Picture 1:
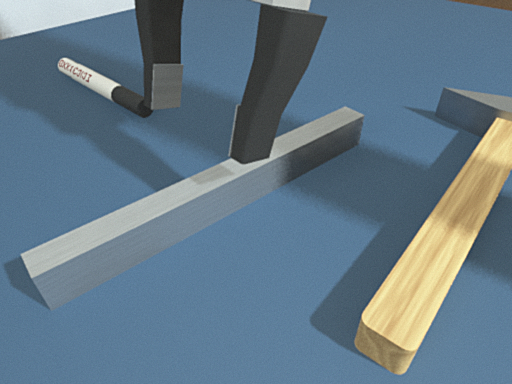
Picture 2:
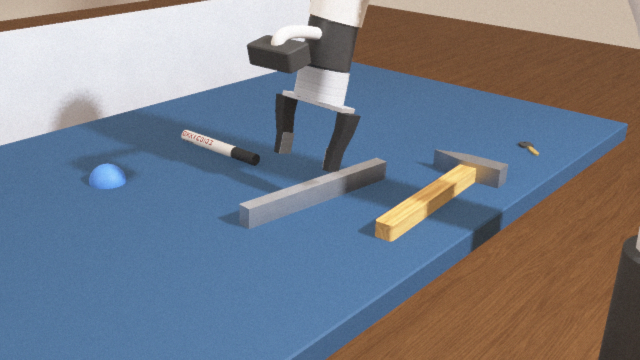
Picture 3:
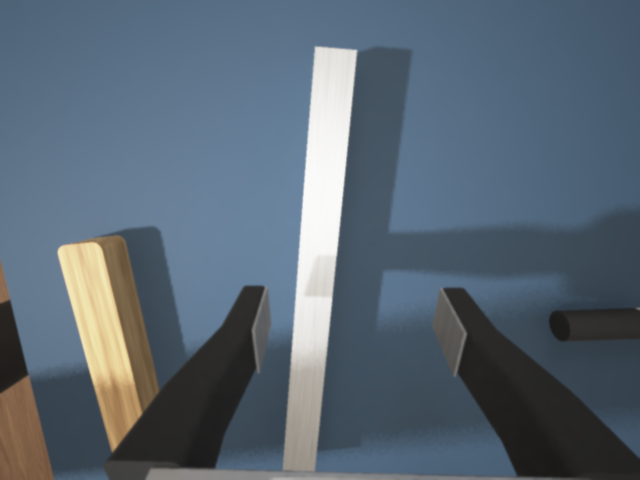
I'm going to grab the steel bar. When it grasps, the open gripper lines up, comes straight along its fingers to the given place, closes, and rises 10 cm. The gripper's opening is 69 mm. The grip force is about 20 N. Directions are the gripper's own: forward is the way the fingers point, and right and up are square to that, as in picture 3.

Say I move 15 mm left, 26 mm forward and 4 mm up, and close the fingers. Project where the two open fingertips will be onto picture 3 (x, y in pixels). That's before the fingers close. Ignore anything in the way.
(247, 264) and (389, 266)

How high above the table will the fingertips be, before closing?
23 mm

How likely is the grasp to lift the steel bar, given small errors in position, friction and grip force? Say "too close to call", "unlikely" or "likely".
too close to call
